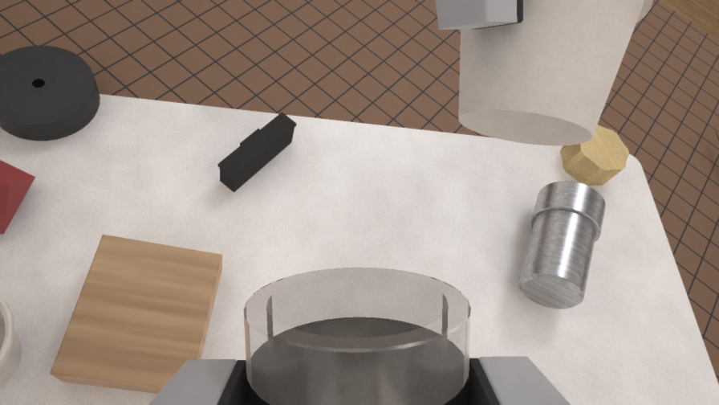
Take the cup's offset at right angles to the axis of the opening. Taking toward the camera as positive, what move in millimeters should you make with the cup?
14.7 mm

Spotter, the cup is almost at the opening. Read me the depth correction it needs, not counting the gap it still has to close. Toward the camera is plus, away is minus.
+14.7 mm

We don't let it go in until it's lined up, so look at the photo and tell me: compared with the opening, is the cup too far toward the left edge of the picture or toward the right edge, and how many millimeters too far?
Toward the right edge, 31.5 mm

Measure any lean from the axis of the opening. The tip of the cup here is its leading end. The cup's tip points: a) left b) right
a

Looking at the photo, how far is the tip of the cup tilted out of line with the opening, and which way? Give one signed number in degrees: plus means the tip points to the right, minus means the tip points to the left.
-10°

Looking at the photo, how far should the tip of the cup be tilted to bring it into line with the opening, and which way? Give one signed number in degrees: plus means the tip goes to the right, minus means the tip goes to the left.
10°

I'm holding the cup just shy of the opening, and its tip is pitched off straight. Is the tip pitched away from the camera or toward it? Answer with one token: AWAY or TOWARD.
TOWARD

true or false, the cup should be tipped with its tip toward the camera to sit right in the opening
false
